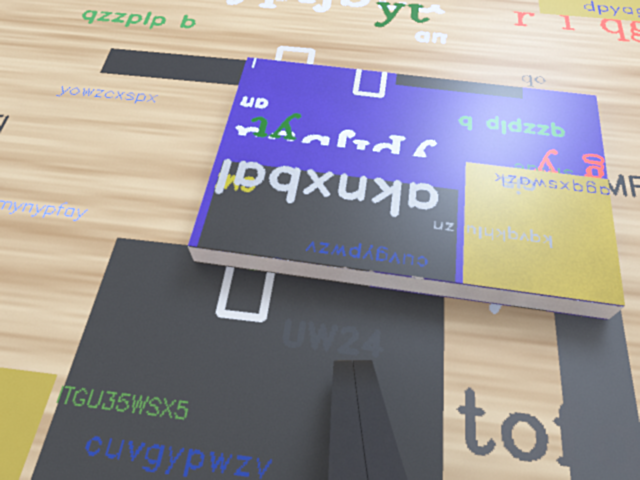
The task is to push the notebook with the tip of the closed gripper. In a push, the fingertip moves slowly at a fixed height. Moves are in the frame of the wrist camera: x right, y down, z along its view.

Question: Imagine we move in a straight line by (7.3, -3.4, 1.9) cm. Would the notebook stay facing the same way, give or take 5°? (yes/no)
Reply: no
